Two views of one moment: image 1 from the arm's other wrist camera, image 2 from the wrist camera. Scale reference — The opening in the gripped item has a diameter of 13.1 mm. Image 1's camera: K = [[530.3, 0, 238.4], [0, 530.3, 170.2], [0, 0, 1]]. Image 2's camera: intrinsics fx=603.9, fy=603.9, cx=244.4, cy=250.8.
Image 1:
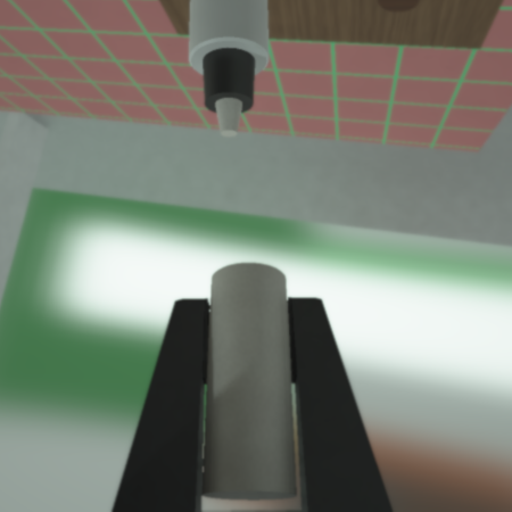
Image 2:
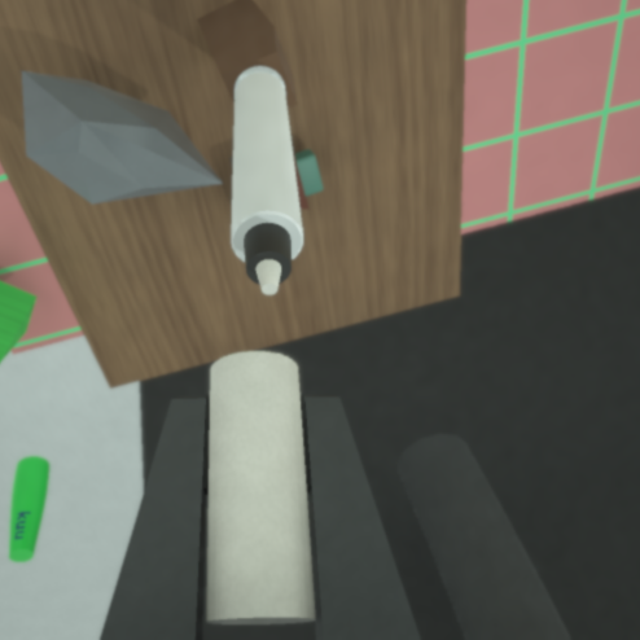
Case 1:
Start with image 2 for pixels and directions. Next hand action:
Tilt the gripped item's tail end 17 deg to the near side, pivoting on its leading end. Move the gripped item 3.9 mm right and 8.2 mm to the far side. Then push it straight on.
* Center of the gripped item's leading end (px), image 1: (248, 278)
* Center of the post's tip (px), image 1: (228, 133)
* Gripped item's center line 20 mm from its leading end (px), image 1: (248, 371)
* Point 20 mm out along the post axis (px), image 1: (229, 219)
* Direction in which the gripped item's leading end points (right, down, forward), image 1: [0.01, -0.81, 0.59]
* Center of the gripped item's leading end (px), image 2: (254, 369)
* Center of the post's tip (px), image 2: (269, 289)
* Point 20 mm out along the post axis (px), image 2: (272, 352)
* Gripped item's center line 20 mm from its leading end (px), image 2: (257, 477)
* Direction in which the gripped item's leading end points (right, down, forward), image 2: [-0.02, -0.82, 0.57]
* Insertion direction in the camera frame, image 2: [0.00, -0.63, 0.78]
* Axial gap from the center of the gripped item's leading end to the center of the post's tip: 31.4 mm
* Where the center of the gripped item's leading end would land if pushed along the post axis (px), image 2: (252, 263)
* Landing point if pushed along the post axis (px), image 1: (247, 146)
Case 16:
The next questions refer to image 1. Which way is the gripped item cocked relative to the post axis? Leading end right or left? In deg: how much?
1 deg right
